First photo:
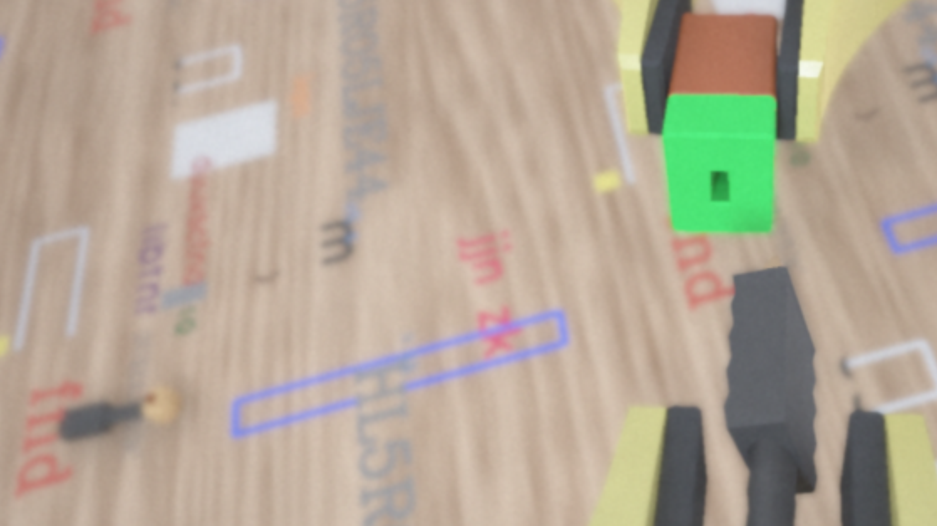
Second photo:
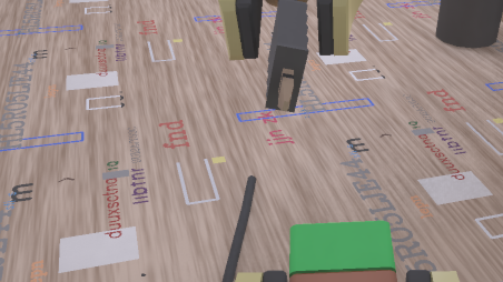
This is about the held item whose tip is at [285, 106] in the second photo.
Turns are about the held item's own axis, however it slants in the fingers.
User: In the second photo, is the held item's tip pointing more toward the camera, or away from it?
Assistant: Toward
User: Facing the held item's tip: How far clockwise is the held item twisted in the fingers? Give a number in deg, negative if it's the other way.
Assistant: 15
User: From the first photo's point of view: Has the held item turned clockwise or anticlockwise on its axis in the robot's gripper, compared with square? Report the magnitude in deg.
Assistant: Anticlockwise, 15°
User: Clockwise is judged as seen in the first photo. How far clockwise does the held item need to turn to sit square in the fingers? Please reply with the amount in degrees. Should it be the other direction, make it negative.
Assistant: 15
